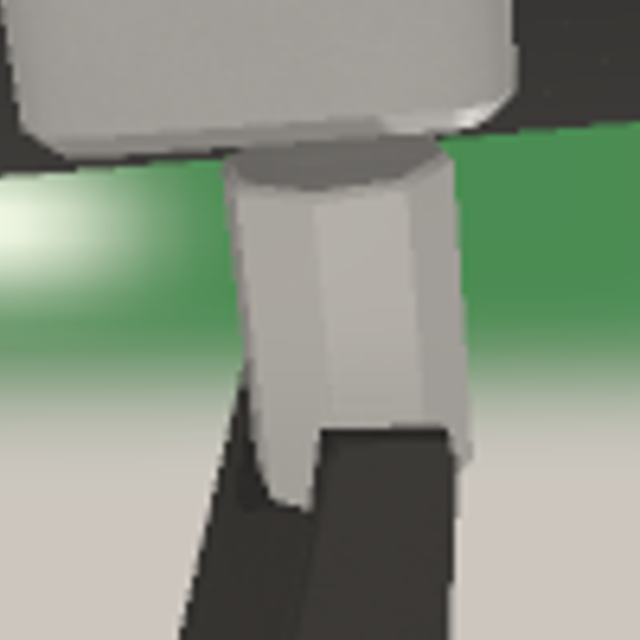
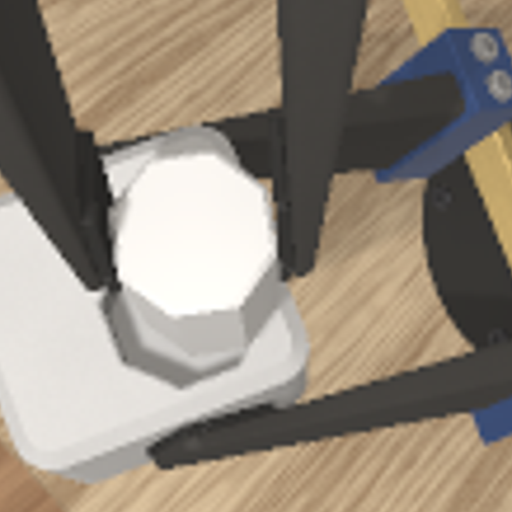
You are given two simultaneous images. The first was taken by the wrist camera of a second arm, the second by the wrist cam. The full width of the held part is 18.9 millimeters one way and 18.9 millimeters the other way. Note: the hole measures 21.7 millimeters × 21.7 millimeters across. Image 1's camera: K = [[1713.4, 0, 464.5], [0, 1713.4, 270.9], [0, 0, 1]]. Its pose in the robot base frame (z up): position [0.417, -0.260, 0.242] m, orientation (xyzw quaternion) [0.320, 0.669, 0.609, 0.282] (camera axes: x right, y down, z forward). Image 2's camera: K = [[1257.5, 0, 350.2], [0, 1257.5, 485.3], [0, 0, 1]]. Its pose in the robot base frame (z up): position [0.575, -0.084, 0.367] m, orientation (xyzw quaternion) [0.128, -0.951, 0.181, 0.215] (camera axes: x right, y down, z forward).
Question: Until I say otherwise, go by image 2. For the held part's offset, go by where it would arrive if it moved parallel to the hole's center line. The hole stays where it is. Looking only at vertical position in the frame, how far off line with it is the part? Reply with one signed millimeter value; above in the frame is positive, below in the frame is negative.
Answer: +2 mm
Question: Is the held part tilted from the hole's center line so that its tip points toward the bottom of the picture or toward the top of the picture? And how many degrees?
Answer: 0°
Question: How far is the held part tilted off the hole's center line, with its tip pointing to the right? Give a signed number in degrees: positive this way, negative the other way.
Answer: -1
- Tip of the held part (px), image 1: [335, 154]
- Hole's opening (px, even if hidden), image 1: [332, 92]
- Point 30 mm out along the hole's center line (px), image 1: [360, 396]
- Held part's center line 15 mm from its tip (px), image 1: [350, 313]
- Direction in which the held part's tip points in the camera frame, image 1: [-0.06, -0.92, -0.39]
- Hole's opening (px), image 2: [182, 305]
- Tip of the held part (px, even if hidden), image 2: [209, 287]
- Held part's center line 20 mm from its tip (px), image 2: [199, 253]
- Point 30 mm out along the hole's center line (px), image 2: [159, 256]
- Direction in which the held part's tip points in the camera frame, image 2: [-0.05, 0.06, 1.00]
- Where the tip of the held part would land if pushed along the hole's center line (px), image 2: [211, 293]
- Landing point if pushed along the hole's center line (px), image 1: [330, 108]
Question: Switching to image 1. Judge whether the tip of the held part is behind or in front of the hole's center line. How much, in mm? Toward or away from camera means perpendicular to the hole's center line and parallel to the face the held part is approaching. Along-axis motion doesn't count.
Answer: In front, 4 mm
